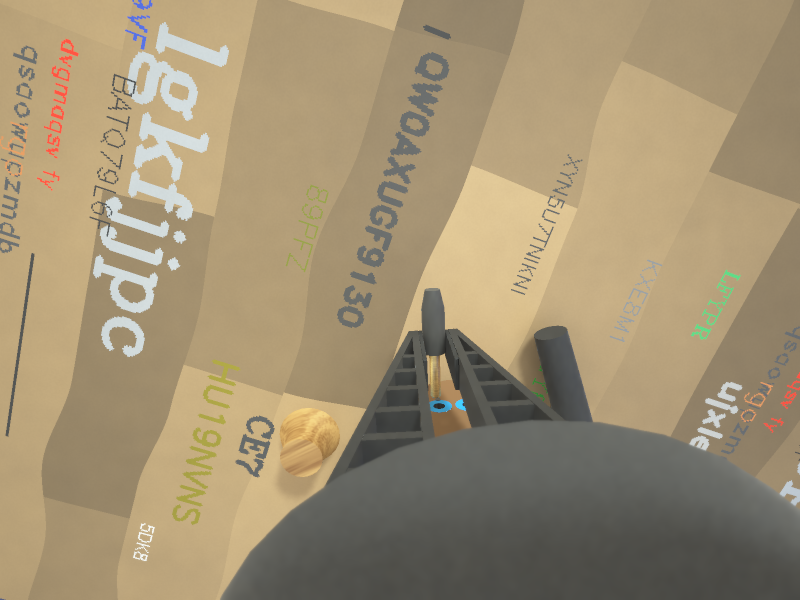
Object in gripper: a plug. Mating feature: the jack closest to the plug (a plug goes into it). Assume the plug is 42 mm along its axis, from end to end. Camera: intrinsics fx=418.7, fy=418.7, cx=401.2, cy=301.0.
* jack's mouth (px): (439, 406)
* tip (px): (435, 396)
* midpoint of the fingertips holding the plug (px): (433, 343)
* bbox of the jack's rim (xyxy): [433, 403, 445, 409]
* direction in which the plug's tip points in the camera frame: [0.05, 0.97, 0.24]
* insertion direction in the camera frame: [0.05, 0.97, 0.24]
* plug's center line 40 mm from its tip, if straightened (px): (432, 294)
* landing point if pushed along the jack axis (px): (436, 406)
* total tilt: 0°
